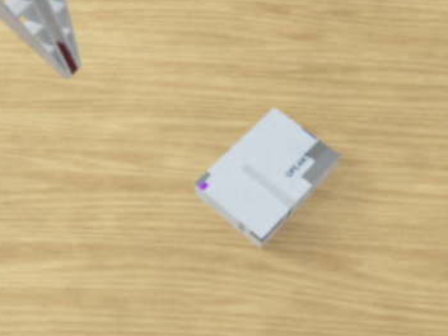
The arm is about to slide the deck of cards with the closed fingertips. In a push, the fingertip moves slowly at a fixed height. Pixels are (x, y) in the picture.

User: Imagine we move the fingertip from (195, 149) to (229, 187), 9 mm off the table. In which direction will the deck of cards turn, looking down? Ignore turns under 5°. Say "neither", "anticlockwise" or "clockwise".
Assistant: anticlockwise
